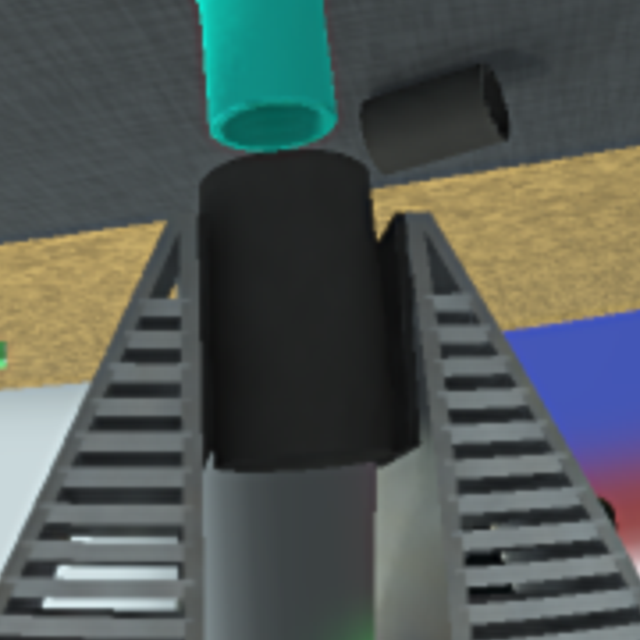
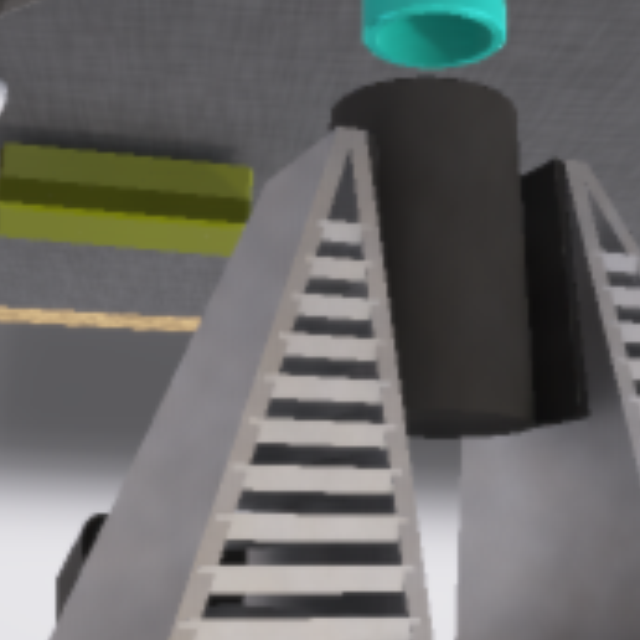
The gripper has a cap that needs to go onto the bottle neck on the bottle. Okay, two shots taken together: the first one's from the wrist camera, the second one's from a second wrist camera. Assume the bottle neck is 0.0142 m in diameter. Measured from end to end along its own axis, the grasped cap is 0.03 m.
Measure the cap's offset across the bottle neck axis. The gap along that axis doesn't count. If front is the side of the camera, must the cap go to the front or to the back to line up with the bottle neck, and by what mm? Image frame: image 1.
To the back, 2.1 mm.
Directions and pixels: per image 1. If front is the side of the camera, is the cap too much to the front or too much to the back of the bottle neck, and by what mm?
Too much to the front, 2.1 mm.
